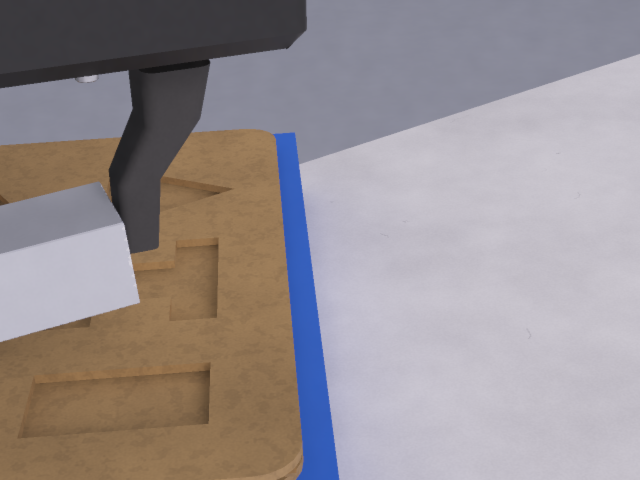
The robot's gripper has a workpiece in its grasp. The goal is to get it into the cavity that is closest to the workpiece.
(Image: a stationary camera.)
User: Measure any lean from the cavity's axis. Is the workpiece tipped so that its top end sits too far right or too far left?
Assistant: left

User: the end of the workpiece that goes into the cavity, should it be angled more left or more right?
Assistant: left

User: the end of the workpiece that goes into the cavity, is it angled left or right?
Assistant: right

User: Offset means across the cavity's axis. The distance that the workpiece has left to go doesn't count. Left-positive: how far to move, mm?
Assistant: -17 mm

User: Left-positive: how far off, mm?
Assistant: 17 mm

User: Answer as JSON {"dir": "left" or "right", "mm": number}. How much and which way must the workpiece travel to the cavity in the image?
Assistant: {"dir": "right", "mm": 17}

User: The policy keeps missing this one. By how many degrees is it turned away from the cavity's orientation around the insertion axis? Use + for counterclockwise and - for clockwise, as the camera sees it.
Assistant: 17.8°

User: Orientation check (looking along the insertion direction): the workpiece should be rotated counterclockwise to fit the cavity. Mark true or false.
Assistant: False

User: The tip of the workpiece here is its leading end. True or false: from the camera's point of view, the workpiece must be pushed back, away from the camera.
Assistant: True
